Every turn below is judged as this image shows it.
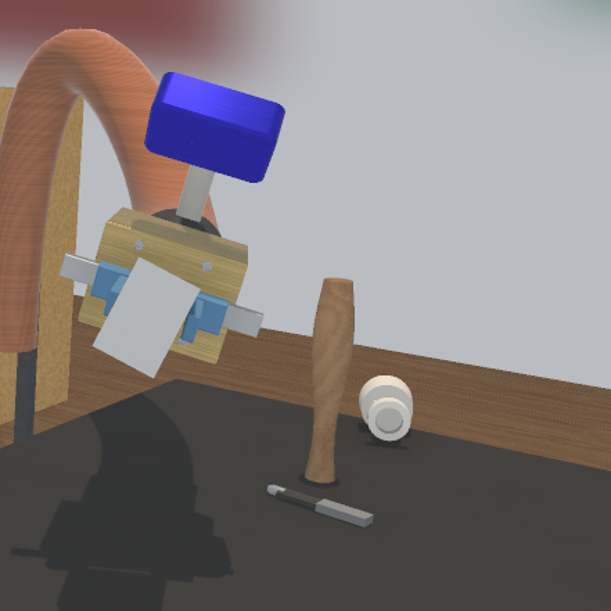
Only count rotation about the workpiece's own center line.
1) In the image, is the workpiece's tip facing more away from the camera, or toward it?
Toward
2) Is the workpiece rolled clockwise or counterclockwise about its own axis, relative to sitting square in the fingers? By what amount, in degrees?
10° clockwise
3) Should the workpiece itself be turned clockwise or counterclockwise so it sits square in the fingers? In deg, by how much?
10° counterclockwise
